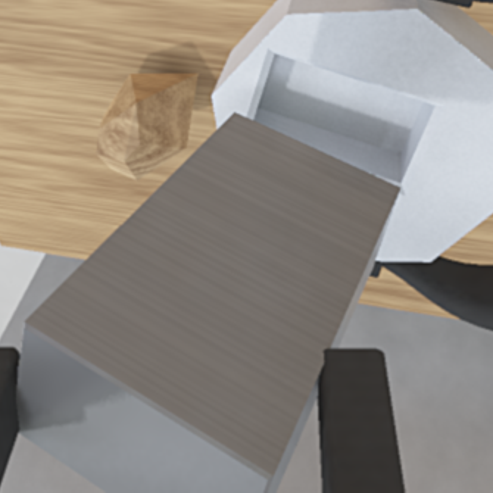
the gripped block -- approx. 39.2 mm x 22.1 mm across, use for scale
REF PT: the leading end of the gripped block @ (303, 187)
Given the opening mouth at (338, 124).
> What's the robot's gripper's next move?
Swing the gripped block's rear end 15° right and 3° away from the camera, pivoting on its tip. Twist it 3° clockwise, as seen from its rear end. Move the gripped block 6.1 mm right and 2.5 mm away from the camera. Then push it straight in.

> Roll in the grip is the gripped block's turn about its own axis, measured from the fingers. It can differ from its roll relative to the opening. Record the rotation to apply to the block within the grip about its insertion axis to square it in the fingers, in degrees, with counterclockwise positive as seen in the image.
+13°

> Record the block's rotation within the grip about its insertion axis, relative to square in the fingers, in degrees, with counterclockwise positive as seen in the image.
-13°

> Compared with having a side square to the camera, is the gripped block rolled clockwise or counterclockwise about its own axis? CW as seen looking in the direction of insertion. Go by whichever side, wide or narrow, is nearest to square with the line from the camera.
Counterclockwise
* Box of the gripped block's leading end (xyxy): [219, 113, 399, 264]
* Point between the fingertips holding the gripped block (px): (172, 375)
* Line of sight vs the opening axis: 34°
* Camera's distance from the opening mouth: 18.8 cm
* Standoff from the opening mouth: 30.0 mm
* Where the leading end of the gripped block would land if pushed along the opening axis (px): (316, 112)
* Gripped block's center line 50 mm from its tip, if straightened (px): (266, 399)
